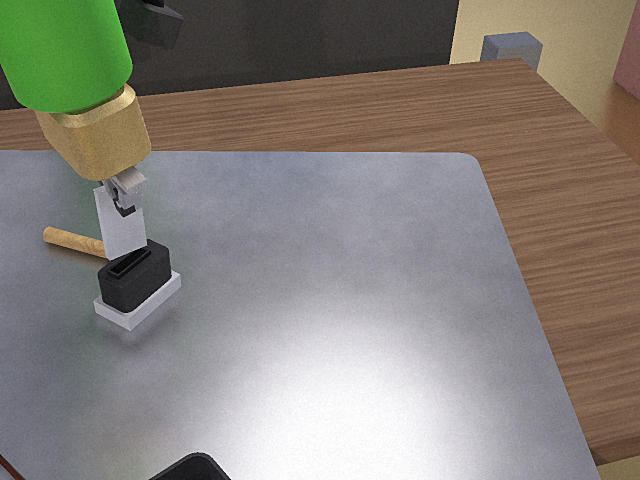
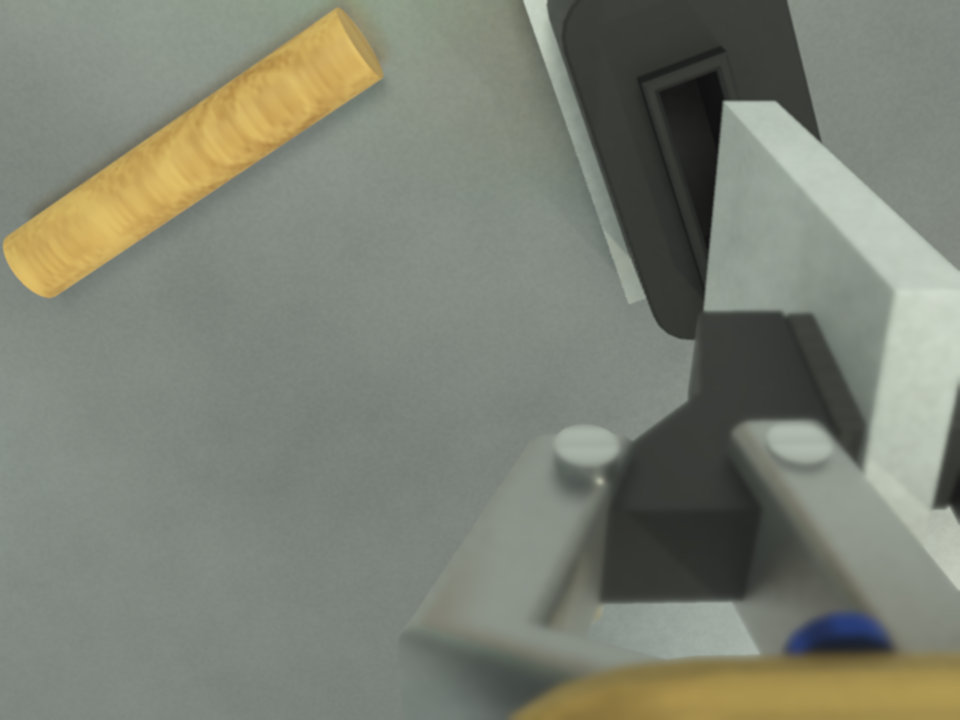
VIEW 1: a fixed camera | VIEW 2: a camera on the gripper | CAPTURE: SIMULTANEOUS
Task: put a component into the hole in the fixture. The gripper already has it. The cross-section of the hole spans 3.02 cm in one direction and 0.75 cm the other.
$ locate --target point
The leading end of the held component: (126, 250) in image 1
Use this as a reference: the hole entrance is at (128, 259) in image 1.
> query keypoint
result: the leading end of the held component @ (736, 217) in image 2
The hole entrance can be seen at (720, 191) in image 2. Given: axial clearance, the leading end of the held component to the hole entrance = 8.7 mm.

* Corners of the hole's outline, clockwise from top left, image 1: (109, 269), (139, 246), (147, 250), (117, 273)
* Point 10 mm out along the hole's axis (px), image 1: (127, 248)
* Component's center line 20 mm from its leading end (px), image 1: (123, 228)
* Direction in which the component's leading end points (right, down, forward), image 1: [-0.04, 0.78, 0.63]
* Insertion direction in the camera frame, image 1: [-0.04, 0.78, 0.63]
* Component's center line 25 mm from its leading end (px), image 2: (791, 298)
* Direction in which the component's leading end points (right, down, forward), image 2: [-0.02, -0.45, 0.89]
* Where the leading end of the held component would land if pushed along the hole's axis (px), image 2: (721, 195)
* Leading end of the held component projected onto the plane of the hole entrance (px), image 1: (128, 260)
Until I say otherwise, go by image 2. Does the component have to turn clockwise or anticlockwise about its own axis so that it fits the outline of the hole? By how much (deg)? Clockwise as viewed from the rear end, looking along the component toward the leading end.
21 degrees anticlockwise
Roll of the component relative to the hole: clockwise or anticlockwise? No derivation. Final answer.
Clockwise
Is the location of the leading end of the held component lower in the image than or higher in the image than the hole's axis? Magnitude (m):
0.001 m lower
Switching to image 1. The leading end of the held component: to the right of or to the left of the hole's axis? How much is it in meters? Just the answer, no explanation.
0.000 m
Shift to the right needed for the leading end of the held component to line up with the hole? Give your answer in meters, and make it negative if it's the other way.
0.000
